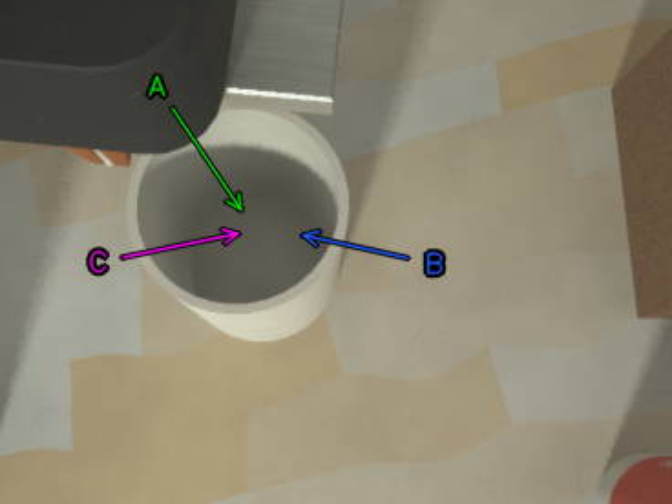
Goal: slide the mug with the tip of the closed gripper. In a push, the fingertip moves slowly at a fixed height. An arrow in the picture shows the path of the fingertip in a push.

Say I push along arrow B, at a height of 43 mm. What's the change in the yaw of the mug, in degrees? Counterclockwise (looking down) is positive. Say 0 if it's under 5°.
0
